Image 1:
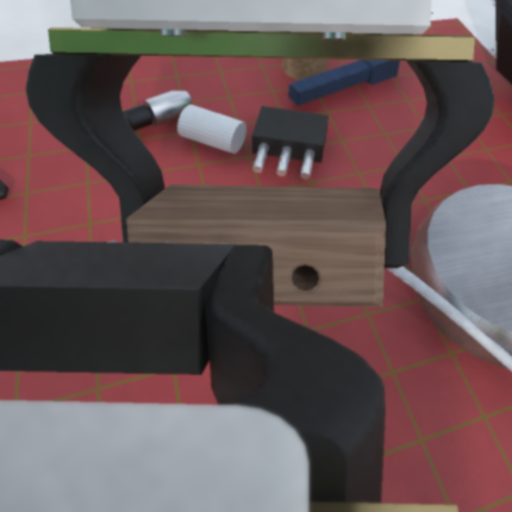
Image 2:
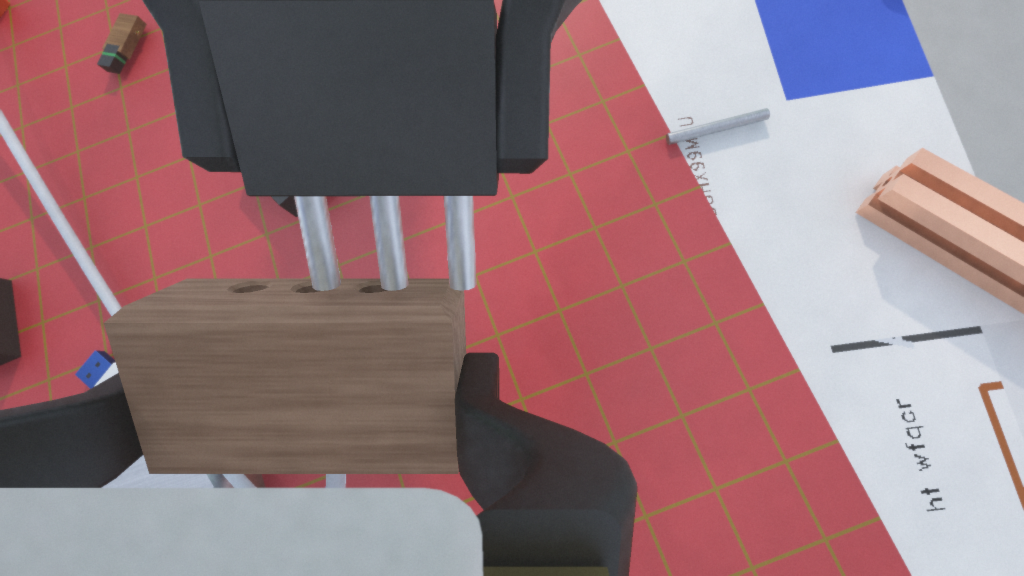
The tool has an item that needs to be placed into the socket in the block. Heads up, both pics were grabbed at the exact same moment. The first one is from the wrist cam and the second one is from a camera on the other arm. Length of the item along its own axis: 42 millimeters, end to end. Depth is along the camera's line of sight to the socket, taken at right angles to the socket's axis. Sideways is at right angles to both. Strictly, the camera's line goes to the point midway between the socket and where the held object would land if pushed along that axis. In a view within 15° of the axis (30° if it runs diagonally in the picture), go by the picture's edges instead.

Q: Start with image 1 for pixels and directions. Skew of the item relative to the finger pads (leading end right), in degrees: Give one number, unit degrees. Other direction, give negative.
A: 0
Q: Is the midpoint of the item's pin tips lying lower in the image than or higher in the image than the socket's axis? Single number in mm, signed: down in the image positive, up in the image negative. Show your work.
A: Leading end at (168, 252), socket at (252, 278)
Gap along the axis ≈ 2.5 mm
Pushed straight in, it lands at (171, 247)
Its miss has a component of 30.4 px up in the image
Scale that way ≈ 4.17 px/mm
Offset = 30.4 / 4.17 = 7.3 mm
Answer: -7.3
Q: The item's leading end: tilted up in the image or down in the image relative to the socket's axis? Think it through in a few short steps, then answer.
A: Leading end at (168, 252)
30 mm back along its center line: (108, 299)
If it were straight, that would be at (108, 319)
The difference has a component of 19.0 px up in the image
At about 5.61 px/mm, that's 19.0 / 5.61 = 3.4 mm
Its rear end leans asin(3.4 / 30) = 7° that way, so its leading end points down in the image
Answer: down
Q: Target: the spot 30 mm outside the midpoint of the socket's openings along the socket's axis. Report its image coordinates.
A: (221, 350)
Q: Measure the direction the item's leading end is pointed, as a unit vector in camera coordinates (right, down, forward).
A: [0.00, -0.11, 0.99]
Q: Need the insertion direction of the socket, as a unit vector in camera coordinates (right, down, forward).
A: [0.00, -0.22, 0.98]
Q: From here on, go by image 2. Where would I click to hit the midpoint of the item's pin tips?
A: (395, 285)
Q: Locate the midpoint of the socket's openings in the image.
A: (312, 286)
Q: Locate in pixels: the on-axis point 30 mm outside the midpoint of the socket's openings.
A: (288, 121)
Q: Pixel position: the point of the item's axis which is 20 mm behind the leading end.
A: (381, 170)
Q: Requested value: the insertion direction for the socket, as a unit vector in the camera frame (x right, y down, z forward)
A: [0.00, 0.95, 0.31]
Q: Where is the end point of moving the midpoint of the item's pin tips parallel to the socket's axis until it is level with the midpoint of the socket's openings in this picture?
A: (396, 298)
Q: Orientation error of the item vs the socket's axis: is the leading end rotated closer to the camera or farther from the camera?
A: farther
